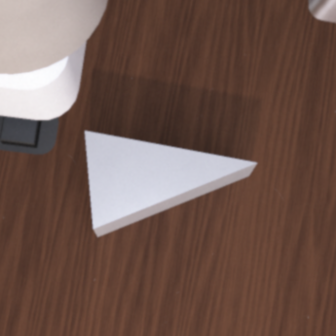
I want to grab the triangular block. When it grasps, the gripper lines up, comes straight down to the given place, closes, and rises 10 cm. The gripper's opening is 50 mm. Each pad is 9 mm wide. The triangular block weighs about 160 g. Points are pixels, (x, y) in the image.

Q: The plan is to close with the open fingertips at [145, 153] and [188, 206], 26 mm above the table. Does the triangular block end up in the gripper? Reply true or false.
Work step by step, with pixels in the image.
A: Way in: a finger hits the triangular block at [149, 144].
Answer: false
